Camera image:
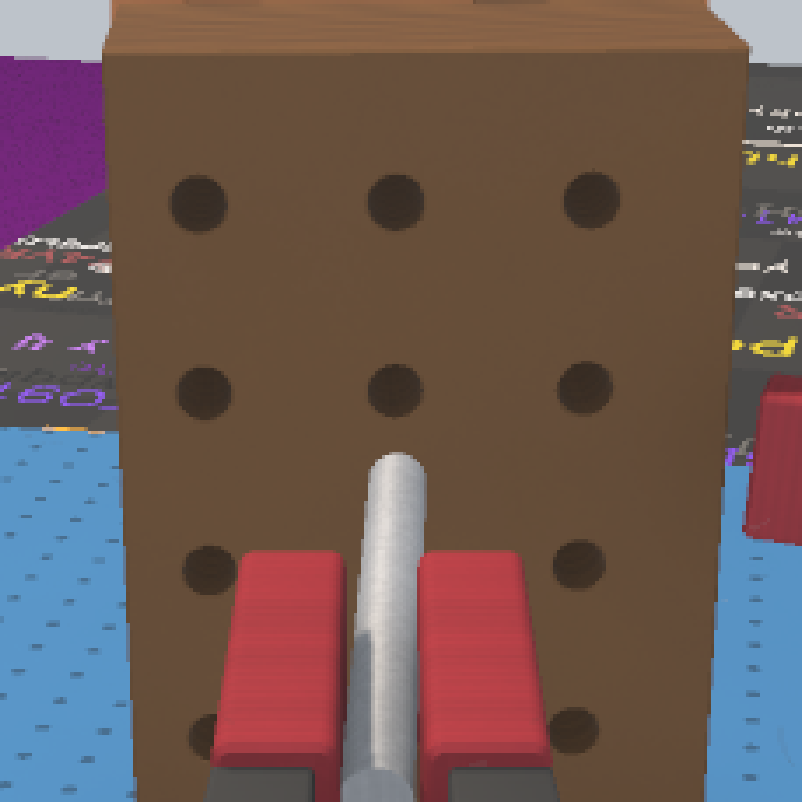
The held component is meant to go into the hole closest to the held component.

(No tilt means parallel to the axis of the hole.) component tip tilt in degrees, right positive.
4
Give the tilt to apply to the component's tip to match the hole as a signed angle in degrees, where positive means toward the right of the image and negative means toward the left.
-4°
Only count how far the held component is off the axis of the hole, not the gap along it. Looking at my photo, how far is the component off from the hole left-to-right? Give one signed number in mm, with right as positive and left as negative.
-1 mm
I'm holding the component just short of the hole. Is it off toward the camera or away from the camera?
It's off away from the camera.
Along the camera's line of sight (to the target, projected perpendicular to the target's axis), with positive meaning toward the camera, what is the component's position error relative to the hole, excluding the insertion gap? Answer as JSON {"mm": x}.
{"mm": -2}
